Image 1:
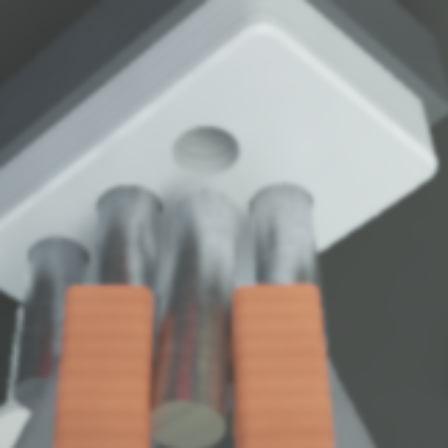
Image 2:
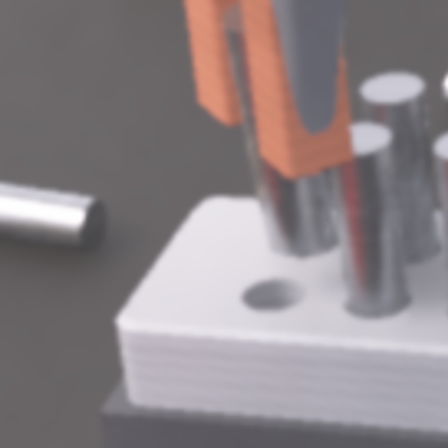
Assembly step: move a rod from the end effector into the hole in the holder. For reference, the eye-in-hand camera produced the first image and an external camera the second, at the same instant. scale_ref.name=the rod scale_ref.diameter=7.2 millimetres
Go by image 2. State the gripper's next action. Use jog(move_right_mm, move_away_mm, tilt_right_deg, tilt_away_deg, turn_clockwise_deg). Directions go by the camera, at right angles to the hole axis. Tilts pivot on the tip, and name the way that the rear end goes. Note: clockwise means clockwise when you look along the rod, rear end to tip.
jog(-3.5, -1.6, 3, 7, 0)
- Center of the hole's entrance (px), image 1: (206, 151)
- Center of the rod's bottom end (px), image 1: (207, 214)
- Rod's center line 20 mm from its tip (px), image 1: (194, 344)
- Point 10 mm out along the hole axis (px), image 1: (207, 215)
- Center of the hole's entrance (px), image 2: (274, 294)
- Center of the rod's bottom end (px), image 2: (297, 238)
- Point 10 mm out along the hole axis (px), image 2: (264, 218)
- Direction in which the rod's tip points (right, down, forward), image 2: [0.15, 0.82, 0.55]
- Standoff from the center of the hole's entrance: 6.2 mm
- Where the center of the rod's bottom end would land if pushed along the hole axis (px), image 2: (303, 284)
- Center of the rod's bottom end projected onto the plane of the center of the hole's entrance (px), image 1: (206, 176)
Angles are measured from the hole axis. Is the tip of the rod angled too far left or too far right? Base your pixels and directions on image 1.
Too far right
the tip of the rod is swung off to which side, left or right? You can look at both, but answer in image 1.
right
